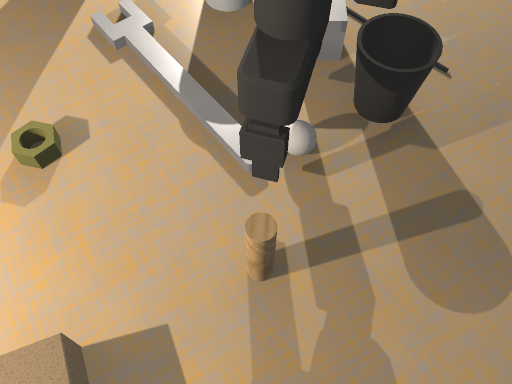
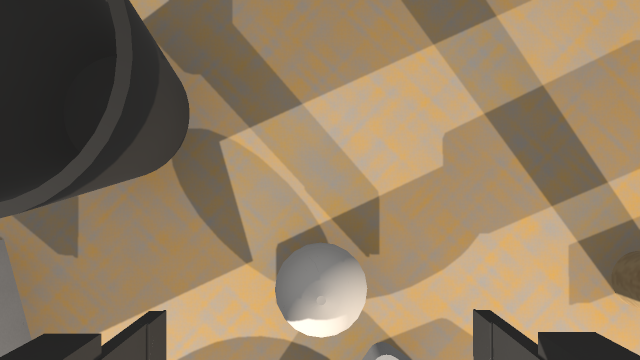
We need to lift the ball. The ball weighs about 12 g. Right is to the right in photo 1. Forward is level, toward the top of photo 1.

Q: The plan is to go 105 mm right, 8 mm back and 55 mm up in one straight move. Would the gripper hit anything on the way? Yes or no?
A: Yes
